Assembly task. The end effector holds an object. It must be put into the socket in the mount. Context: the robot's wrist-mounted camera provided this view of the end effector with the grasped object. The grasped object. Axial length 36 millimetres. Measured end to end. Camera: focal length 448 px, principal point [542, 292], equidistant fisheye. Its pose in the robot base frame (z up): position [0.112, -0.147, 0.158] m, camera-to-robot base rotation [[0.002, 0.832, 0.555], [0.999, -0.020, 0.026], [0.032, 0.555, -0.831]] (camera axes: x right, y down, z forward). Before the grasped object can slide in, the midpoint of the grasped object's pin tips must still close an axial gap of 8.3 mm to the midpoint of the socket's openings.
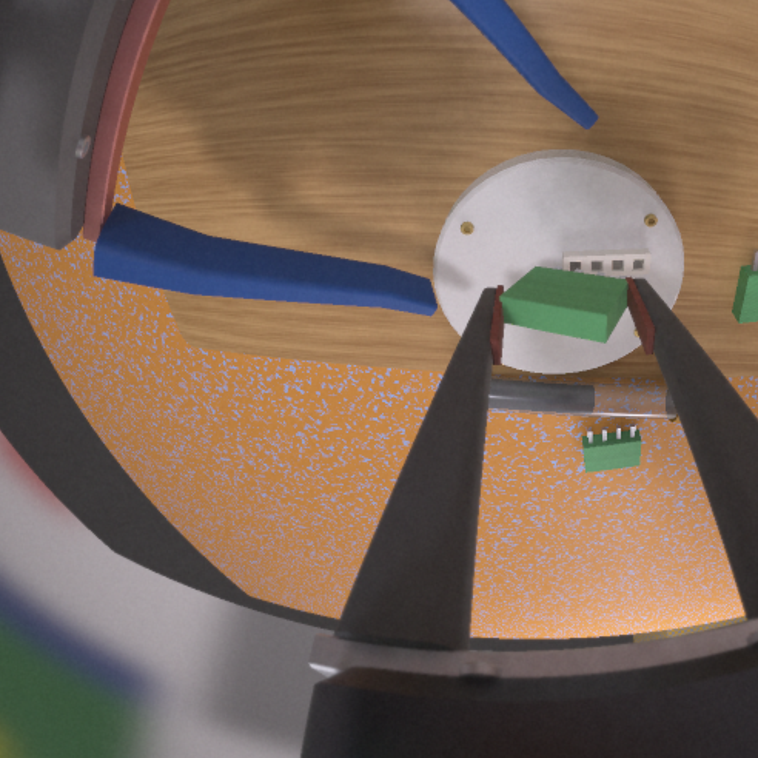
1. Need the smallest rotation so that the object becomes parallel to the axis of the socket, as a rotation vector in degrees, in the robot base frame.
[-26, 8, 0]

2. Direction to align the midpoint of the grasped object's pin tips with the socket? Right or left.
right

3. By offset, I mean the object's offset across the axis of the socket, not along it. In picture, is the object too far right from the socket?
No

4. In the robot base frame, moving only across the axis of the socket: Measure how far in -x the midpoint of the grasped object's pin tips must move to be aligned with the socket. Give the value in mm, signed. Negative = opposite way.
-2

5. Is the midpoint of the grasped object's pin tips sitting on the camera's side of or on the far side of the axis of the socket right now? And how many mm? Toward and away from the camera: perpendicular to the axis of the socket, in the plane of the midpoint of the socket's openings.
4 mm to the camera's side

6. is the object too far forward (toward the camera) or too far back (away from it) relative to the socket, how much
too far forward, 4 mm

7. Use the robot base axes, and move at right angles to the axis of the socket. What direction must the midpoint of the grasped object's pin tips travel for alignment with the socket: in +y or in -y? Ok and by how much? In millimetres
7 mm +y

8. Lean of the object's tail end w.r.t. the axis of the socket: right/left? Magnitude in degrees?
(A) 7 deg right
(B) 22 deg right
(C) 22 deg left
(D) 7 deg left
C

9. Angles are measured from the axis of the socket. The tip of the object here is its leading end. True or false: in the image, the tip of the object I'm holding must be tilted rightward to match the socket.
False

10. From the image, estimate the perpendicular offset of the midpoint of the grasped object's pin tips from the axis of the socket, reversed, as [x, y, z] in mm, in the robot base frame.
[1.6, 7.5, 0.0]

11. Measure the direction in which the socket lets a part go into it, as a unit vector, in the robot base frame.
[0.00, 0.00, -1.00]

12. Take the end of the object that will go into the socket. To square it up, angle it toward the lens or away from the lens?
Toward the lens

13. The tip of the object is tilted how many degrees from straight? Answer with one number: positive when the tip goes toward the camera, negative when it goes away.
-16°
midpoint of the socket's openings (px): [607, 265]
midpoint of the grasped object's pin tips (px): [590, 274]
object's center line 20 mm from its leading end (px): [570, 297]
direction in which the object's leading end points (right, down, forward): [0.41, -0.40, 0.82]
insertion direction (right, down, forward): [-0.03, -0.56, 0.83]
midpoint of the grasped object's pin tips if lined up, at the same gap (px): [611, 277]
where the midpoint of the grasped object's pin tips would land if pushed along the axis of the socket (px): [587, 262]
